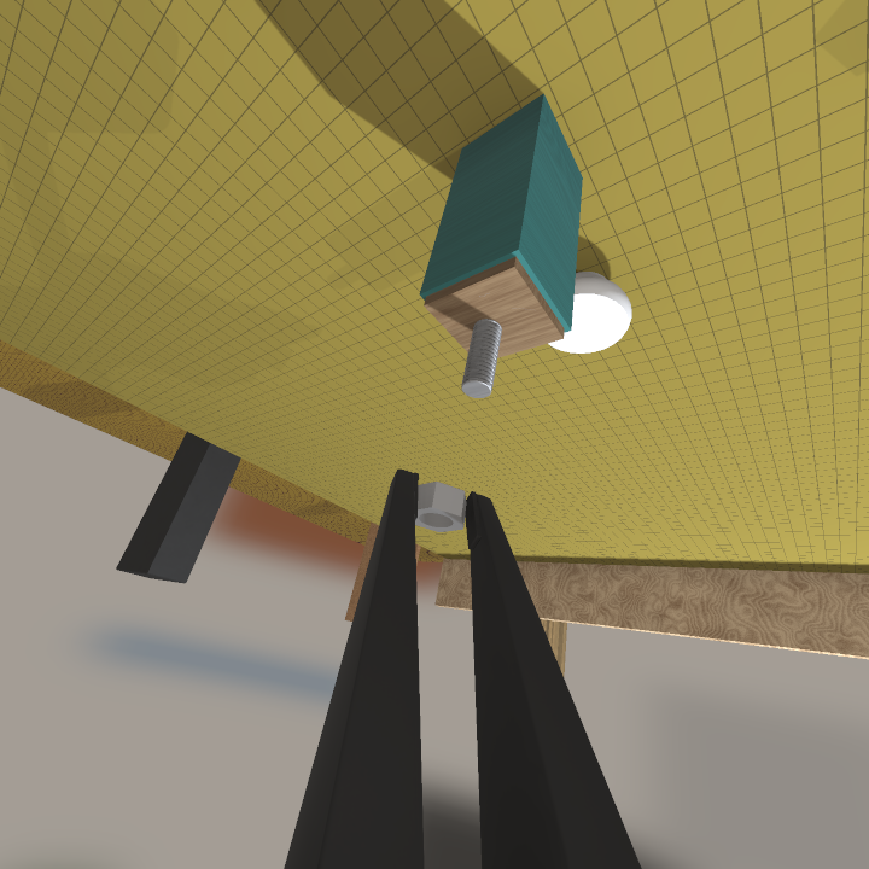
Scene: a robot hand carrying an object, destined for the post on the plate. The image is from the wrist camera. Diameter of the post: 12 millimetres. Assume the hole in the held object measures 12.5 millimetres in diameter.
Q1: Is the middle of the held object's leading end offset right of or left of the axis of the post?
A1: left

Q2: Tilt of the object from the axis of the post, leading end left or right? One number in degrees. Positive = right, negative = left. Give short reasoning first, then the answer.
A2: Leading end at (440, 495)
10 mm back along its center line: (435, 520)
If it were straight, that would be at (434, 520)
The difference has a component of 1.0 px right
At about 2.78 px/mm, that's 1.0 / 2.78 = 0.4 mm
Its back end leans asin(0.4 / 10) = 2° that way, so its leading end points left
Answer: -2

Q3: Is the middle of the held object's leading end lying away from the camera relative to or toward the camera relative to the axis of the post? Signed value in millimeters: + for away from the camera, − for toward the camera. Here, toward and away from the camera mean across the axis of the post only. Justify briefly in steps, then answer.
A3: Leading end at (440, 495), post at (476, 390)
Gap along the axis ≈ 38.3 mm
Pushed straight on, it lands at (457, 408)
Its miss has a component of 20.9 px away from the camera
Scale that way ≈ 1.35 px/mm
Offset = 20.9 / 1.35 = 15.5 mm
Answer: 15.5

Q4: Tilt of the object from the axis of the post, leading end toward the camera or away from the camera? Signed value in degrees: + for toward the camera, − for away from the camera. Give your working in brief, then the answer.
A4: Leading end at (440, 495)
10 mm back along its center line: (435, 520)
If it were straight, that would be at (434, 520)
The difference has a component of 0.9 px toward the camera
At about 0.78 px/mm, that's 0.9 / 0.78 = 1.2 mm
Its back end leans asin(1.2 / 10) = 7° that way, so its leading end points away from the camera
Answer: -7
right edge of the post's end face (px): (491, 393)
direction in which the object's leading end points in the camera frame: [0.16, -0.82, 0.55]
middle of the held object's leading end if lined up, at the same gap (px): (458, 483)
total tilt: 7 degrees
